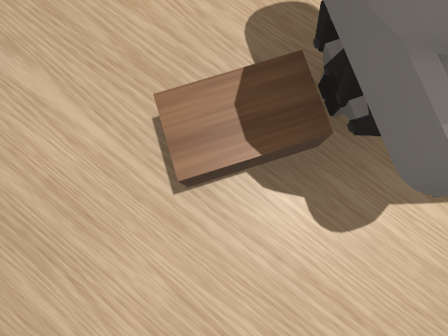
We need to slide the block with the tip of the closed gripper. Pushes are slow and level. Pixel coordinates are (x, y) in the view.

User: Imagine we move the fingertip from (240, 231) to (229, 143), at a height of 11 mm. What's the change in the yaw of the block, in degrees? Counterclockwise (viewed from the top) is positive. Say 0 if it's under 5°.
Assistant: -13
